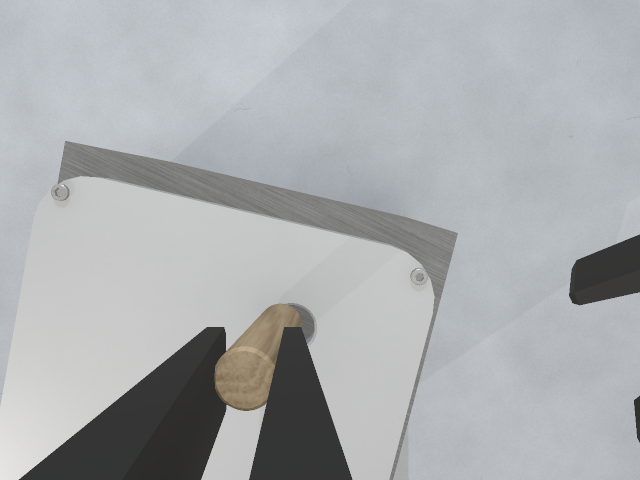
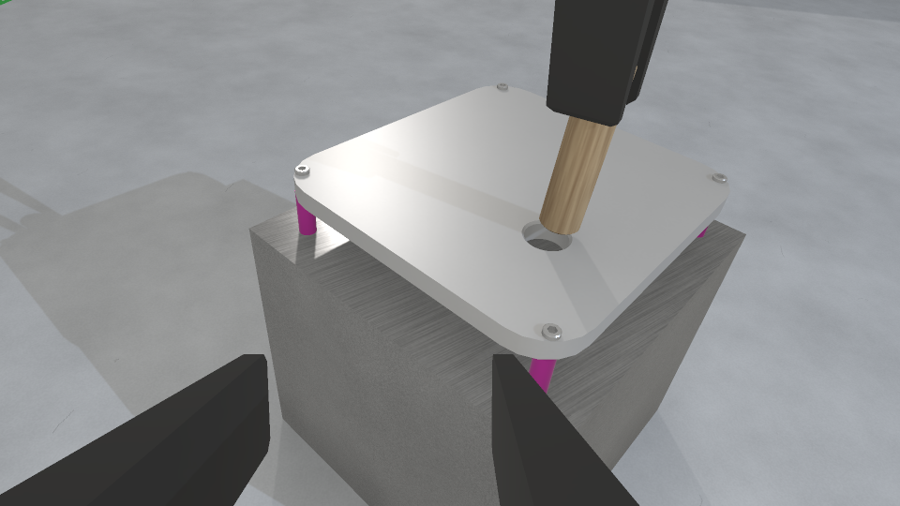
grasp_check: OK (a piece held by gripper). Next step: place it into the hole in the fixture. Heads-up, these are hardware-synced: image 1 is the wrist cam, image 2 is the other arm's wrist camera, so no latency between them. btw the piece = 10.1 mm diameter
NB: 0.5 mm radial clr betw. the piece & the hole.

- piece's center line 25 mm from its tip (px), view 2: x=589, y=131
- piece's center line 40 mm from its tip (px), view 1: x=246, y=377
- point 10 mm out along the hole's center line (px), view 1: x=288, y=340

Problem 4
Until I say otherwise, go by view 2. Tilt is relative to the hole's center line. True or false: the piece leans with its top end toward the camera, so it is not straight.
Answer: False

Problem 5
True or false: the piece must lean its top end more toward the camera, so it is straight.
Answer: True
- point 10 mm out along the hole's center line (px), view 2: x=554, y=201
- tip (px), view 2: x=558, y=223
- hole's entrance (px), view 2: x=547, y=235
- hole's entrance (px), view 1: x=291, y=328

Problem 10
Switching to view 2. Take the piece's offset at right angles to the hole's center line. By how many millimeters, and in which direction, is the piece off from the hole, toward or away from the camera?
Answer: 1.8 mm away from the camera
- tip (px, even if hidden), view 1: x=281, y=324
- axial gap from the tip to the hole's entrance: 2.8 mm
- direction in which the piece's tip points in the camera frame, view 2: [-0.15, 0.77, 0.62]
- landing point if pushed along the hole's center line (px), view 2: x=556, y=232

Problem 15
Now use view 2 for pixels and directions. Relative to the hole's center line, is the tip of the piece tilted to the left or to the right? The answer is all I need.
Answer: left

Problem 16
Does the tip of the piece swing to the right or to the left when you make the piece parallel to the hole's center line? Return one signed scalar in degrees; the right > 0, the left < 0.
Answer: 4
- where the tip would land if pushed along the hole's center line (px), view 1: x=282, y=321

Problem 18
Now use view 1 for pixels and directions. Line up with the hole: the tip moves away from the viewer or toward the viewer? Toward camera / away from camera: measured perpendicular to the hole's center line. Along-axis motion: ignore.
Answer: away

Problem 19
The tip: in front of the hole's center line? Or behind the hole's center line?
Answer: in front
